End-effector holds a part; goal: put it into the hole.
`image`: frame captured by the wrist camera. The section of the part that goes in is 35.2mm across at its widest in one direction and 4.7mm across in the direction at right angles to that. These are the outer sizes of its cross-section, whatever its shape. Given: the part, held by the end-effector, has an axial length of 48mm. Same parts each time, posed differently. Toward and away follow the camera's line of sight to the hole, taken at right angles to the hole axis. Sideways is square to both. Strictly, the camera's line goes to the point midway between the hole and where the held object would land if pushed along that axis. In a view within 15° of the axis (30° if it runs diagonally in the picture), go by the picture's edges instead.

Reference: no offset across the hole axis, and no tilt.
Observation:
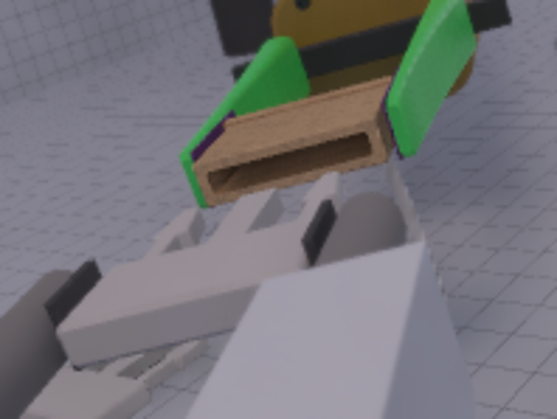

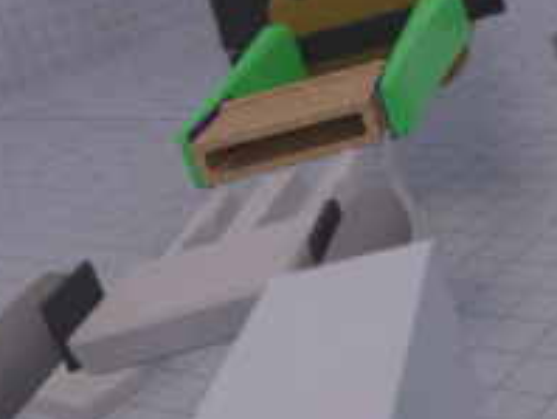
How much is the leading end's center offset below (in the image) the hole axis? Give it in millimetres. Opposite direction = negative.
-2

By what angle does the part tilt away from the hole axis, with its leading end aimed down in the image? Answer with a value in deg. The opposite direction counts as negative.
-8

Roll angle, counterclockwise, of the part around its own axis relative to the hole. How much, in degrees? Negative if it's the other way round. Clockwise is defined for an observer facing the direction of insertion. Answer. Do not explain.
6

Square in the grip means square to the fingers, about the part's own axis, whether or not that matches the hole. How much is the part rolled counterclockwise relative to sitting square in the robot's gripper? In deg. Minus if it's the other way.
7

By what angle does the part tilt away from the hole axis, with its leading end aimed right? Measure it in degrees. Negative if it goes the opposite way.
8
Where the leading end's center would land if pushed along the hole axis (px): [317, 137]
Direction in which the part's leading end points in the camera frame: [0.17, -0.45, 0.88]

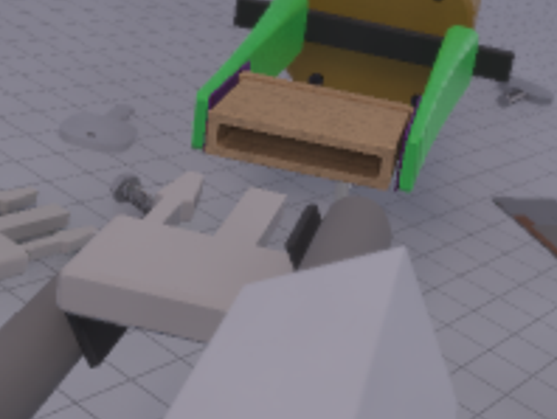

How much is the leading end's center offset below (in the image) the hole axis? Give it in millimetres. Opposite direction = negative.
0

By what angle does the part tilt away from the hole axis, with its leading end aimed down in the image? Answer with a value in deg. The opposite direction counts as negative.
0

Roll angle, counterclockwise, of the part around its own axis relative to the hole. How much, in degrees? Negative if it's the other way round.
-2

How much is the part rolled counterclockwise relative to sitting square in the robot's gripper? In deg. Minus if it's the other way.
-29

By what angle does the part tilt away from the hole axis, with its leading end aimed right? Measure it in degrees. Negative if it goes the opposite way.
0
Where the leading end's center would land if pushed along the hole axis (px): [299, 152]
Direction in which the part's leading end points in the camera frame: [0.03, -0.33, 0.94]

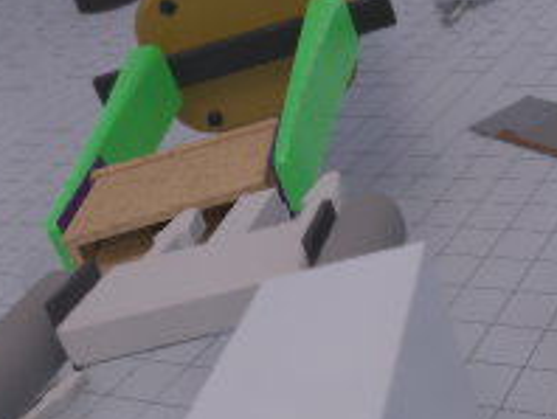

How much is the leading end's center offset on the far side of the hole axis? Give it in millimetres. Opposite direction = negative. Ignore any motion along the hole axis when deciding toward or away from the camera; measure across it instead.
-13

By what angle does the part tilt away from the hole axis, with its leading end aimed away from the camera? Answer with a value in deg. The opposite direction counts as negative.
2

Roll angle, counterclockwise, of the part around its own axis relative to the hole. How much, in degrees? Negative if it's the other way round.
0

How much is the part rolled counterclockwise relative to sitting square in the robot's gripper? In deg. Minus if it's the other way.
0

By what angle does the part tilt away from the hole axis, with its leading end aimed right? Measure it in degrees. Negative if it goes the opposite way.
9
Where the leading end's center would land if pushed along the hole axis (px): [264, 197]
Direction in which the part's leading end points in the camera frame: [0.03, -0.33, 0.94]

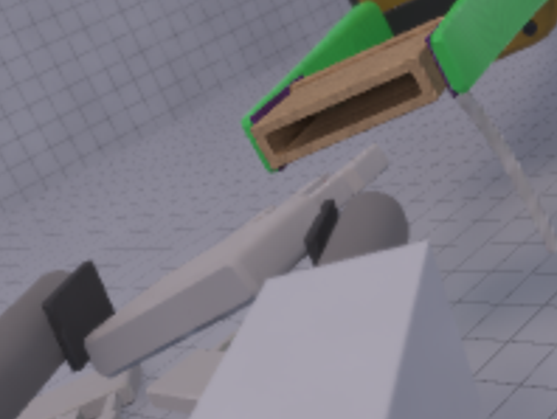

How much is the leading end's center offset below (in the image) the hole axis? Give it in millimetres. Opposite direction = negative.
6

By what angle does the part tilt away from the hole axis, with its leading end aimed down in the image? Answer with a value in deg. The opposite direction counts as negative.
-4

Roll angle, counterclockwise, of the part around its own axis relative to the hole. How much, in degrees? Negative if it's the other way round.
9

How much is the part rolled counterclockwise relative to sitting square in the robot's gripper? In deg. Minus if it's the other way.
19

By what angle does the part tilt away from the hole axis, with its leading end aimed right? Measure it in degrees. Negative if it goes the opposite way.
12
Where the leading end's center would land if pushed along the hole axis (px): [359, 145]
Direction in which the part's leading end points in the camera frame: [0.36, -0.40, 0.85]
